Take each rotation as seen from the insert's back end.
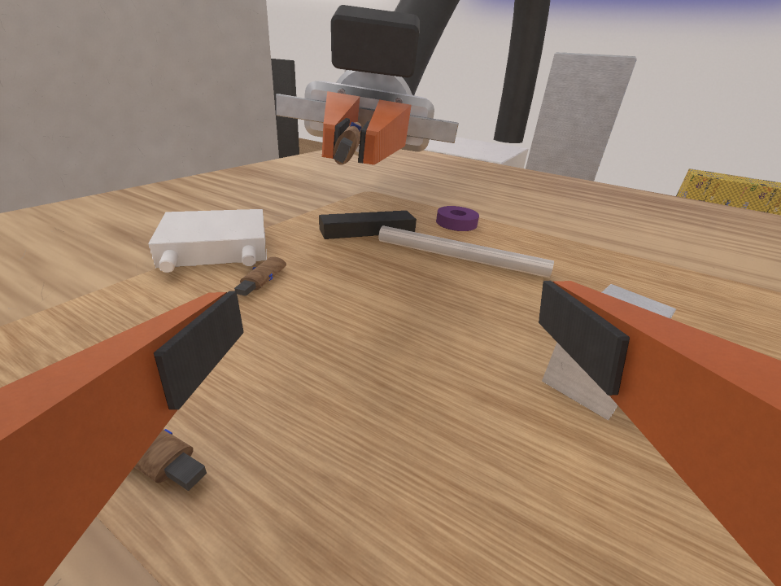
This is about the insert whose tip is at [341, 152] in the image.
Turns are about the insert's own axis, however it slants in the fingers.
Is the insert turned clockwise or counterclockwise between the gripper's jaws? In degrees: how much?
18° counterclockwise
